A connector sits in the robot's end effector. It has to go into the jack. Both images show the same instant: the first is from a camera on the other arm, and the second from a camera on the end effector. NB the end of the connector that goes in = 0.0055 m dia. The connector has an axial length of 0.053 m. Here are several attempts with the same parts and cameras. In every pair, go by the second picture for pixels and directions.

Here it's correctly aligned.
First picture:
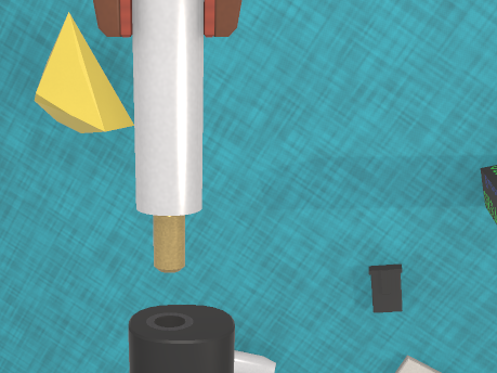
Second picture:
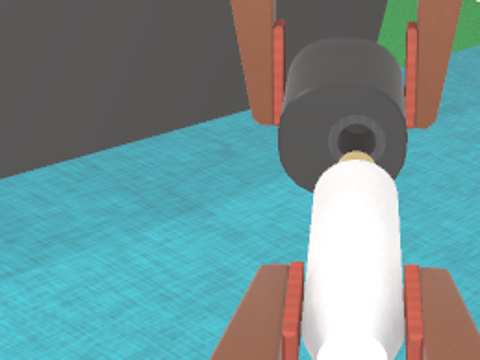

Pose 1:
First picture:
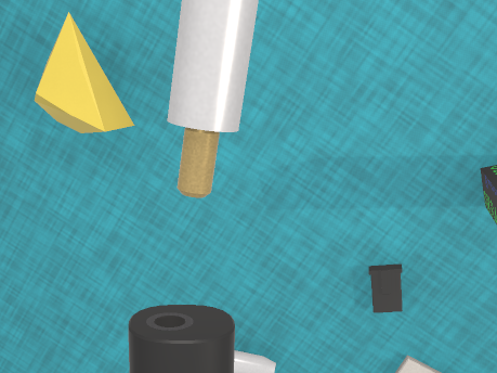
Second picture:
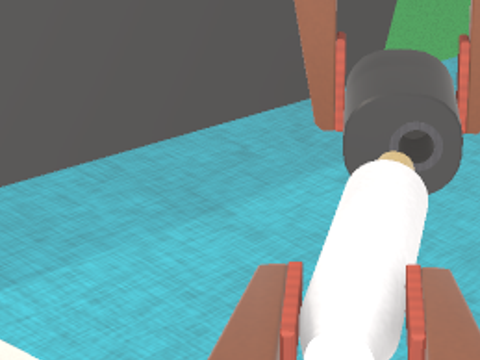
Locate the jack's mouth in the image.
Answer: [416, 146]

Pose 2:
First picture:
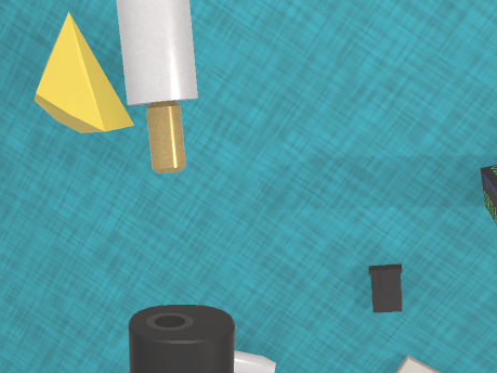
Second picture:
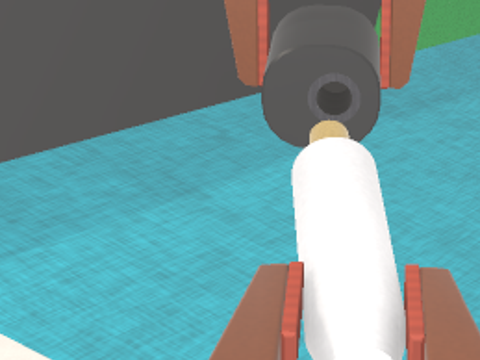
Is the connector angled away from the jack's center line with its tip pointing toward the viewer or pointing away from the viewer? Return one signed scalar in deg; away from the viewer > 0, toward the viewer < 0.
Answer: -7
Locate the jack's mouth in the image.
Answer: [334, 98]

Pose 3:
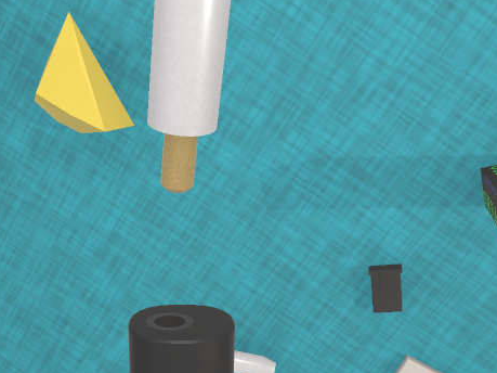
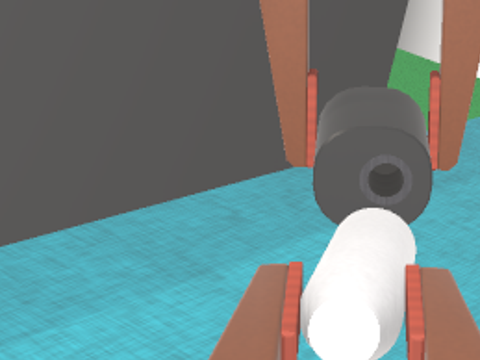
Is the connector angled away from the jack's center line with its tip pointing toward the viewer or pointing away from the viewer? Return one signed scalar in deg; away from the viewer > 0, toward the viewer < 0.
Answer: 11
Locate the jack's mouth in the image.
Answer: [385, 180]

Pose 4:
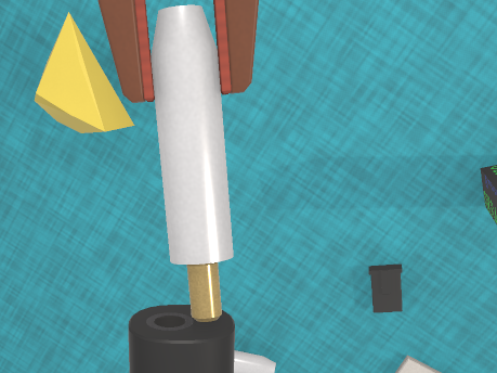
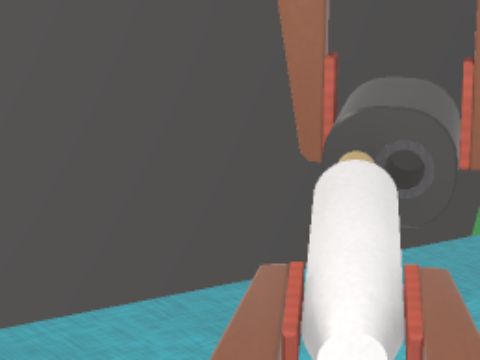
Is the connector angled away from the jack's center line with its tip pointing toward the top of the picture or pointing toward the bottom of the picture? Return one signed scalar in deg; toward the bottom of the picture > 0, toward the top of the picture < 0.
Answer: -8
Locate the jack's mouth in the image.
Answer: [404, 169]
